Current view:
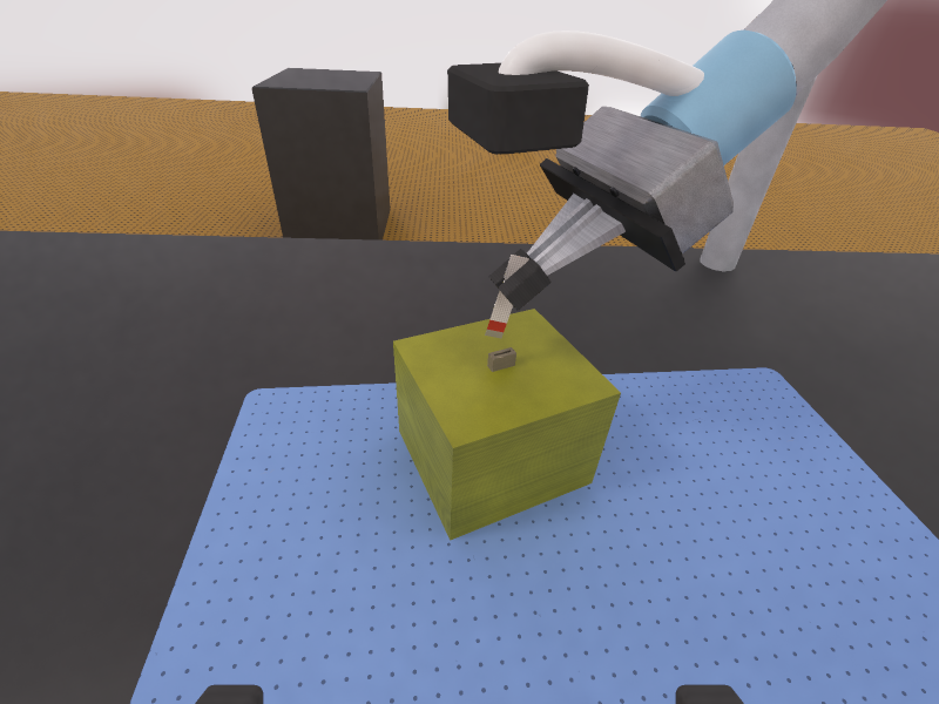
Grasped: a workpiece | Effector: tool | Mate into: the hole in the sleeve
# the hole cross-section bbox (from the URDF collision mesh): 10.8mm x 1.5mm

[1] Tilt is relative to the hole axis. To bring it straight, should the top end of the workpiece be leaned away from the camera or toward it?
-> Lean it 9.5 degrees toward the camera.

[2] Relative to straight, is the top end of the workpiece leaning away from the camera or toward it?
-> It leans 9.5 degrees away from the camera.

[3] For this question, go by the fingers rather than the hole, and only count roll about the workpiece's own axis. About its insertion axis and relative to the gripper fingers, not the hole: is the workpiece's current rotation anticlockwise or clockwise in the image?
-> clockwise

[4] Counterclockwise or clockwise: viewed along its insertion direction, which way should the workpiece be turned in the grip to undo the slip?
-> It should be turned counterclockwise in the grip.

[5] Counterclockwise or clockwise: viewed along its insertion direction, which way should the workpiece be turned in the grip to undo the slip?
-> It should be turned counterclockwise in the grip.

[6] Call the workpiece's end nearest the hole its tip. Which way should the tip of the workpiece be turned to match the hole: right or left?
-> Right

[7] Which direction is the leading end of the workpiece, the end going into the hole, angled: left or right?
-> left

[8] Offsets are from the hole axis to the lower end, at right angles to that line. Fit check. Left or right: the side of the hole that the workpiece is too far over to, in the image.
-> Left

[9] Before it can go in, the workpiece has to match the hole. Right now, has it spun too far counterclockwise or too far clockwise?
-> clockwise

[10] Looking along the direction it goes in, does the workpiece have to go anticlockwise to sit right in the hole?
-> Yes

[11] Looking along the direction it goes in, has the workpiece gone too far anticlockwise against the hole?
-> No
